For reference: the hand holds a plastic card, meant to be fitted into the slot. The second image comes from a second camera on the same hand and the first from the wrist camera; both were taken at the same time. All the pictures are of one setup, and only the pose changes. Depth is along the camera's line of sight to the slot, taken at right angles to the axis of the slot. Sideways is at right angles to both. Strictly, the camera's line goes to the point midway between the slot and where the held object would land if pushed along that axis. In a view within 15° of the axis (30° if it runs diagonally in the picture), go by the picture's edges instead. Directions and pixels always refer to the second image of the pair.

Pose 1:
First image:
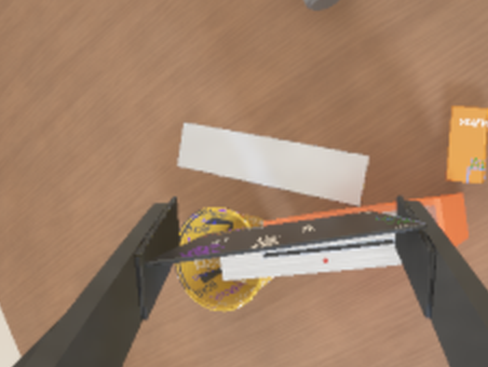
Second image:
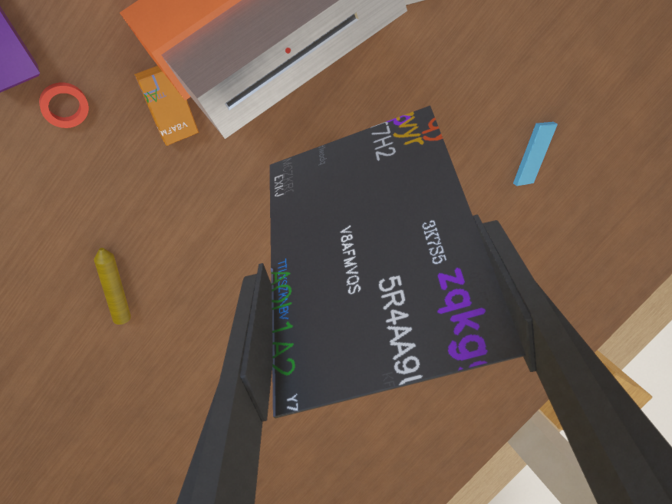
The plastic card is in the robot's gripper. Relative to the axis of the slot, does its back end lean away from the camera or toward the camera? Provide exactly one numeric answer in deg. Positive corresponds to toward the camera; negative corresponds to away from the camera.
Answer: 11

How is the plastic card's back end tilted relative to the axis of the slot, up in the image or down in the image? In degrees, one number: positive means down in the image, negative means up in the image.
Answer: 22

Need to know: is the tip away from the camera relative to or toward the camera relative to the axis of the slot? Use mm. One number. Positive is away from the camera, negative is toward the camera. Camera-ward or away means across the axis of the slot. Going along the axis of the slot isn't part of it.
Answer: 10

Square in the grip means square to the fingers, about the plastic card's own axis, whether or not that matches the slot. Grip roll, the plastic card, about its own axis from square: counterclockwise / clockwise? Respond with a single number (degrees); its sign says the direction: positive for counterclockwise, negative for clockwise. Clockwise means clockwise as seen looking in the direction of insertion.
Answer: 7

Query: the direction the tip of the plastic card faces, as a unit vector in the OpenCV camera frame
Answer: [-0.07, -0.72, 0.69]

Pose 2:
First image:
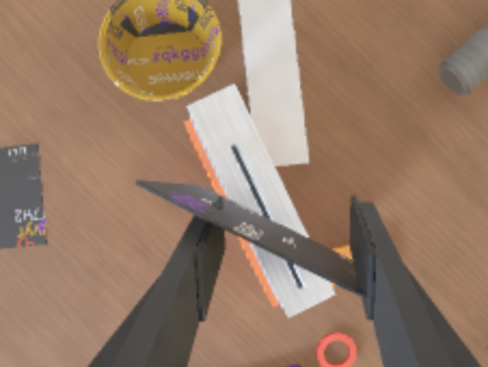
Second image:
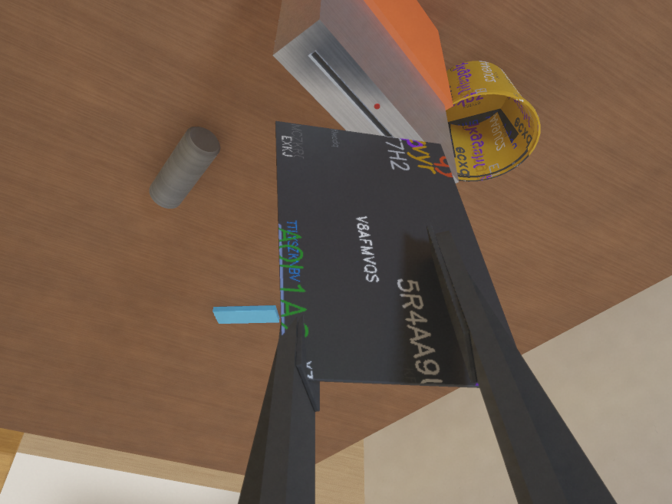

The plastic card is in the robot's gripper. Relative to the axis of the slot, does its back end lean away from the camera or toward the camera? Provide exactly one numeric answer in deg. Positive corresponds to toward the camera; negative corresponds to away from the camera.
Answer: 3

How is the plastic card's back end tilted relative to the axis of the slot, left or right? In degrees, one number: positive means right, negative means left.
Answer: 7

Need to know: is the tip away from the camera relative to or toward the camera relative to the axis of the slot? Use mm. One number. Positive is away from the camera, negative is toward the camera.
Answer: -1

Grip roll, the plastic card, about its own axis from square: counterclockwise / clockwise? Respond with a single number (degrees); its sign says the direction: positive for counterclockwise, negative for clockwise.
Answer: -27

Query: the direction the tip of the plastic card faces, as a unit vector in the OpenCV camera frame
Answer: [-0.07, -0.72, 0.69]

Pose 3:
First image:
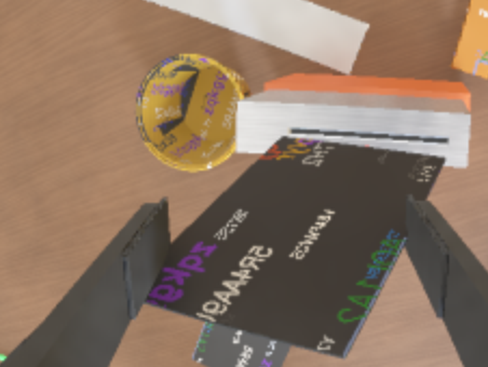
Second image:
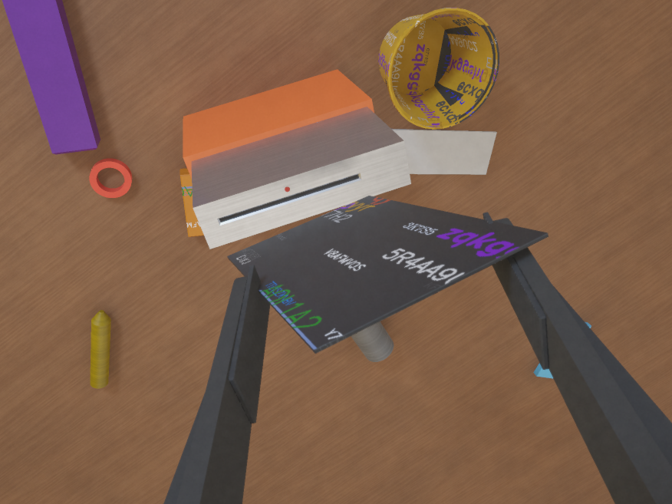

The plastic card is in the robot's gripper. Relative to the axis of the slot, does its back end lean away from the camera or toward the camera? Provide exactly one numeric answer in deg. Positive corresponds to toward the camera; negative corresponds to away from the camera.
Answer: 15

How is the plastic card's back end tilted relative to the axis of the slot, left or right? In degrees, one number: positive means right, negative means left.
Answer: 13

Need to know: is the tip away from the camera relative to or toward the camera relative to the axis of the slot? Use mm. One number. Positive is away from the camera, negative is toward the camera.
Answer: 0

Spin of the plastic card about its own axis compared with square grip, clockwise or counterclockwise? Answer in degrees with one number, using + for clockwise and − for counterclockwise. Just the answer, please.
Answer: -4

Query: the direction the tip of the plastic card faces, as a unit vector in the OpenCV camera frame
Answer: [-0.34, -0.15, 0.93]

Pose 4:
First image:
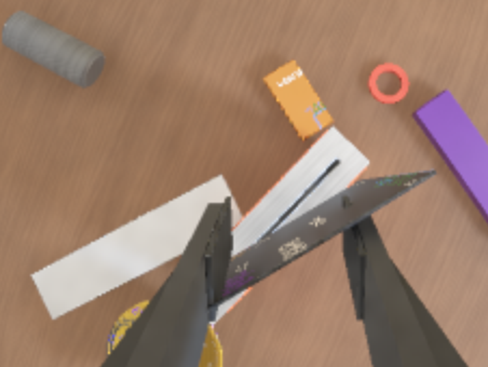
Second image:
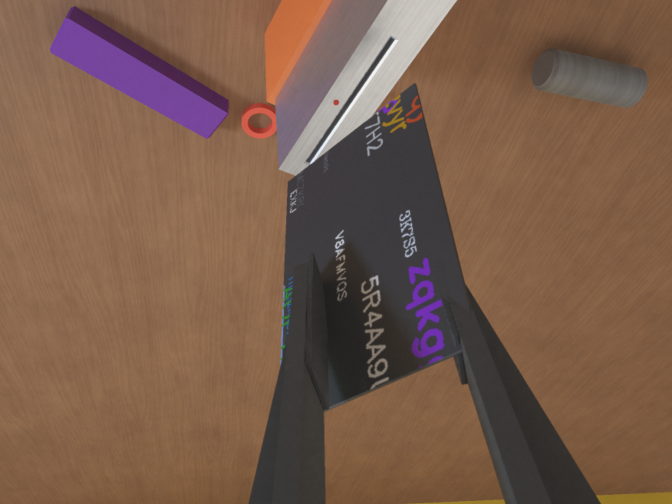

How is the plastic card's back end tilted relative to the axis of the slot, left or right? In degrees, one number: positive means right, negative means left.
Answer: -4

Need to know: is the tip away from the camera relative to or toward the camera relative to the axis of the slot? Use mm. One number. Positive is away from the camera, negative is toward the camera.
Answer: -2

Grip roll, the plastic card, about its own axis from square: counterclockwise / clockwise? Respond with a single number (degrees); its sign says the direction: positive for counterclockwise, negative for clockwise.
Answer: 30

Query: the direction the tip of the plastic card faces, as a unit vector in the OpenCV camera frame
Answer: [-0.01, -0.74, 0.67]

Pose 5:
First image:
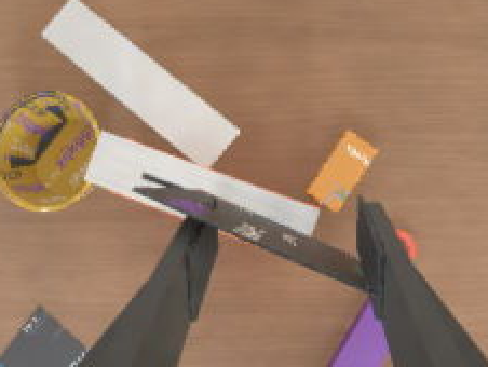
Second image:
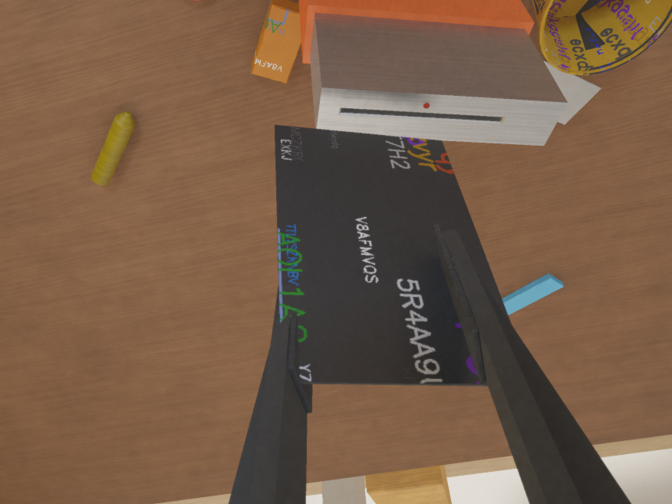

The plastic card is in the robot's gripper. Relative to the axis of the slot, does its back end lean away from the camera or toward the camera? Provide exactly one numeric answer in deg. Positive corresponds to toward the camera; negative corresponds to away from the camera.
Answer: 3

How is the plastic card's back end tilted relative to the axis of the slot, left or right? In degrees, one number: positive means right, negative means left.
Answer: 2

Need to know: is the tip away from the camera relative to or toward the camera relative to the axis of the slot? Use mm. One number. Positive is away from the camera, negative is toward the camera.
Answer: -8

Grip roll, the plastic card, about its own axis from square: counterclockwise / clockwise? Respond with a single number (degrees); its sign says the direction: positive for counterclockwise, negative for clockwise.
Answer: -24

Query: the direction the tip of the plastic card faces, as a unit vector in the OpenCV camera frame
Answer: [-0.07, -0.72, 0.69]
